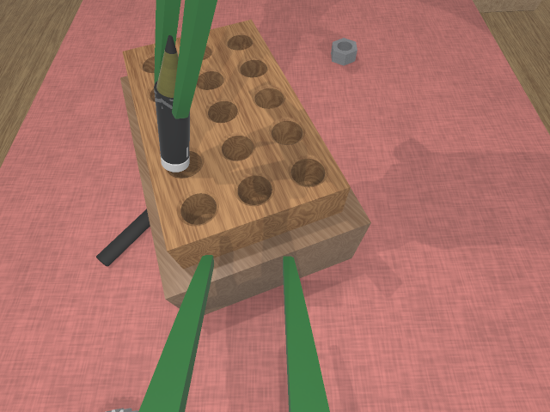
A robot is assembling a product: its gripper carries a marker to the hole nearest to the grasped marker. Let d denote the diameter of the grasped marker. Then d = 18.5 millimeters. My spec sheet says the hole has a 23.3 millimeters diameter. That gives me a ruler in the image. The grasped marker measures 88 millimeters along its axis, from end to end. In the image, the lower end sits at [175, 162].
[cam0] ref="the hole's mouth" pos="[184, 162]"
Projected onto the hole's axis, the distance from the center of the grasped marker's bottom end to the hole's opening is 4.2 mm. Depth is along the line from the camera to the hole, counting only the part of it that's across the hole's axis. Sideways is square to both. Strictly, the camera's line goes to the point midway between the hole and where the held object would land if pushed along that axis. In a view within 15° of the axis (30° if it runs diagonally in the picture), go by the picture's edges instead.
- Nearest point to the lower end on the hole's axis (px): [183, 158]
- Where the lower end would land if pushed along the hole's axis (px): [177, 166]
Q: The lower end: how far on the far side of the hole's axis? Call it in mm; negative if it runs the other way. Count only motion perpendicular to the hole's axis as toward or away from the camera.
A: -1
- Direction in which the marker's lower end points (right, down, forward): [-0.22, 0.55, 0.80]
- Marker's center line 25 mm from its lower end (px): [174, 136]
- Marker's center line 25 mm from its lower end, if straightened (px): [163, 138]
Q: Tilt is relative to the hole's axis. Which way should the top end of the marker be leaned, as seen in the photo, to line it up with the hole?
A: Left
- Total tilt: 16 degrees
